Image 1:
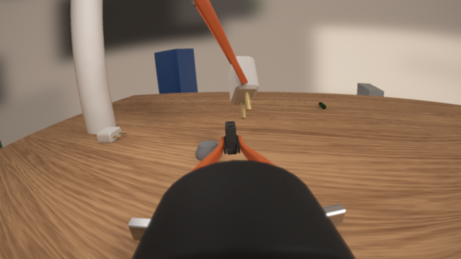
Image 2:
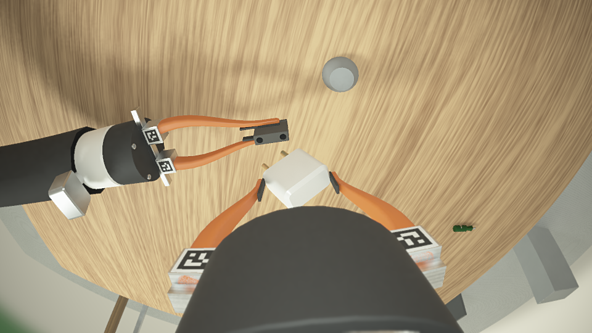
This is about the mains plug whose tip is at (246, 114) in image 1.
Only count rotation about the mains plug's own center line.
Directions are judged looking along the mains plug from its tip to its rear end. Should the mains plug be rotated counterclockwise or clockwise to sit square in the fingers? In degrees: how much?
14° counterclockwise
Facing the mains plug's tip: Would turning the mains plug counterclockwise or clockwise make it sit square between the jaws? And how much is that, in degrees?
14° counterclockwise
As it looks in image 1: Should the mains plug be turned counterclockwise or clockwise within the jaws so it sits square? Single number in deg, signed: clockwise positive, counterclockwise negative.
-14
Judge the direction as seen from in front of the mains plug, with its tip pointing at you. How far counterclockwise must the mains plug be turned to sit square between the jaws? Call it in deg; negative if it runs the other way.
14
